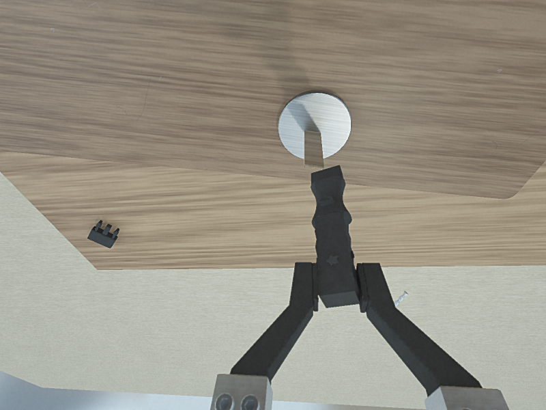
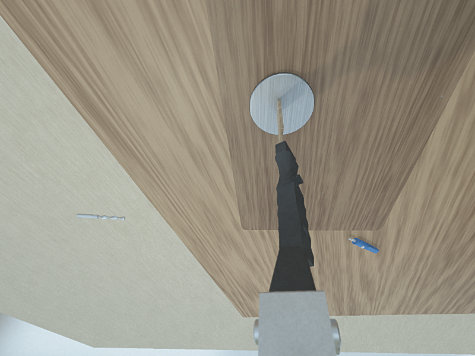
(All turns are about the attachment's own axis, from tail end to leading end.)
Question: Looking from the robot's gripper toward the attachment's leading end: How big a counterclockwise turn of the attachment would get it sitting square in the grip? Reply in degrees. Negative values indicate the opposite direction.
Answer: -18
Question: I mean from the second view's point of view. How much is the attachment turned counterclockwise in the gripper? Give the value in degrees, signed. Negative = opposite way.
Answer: 18
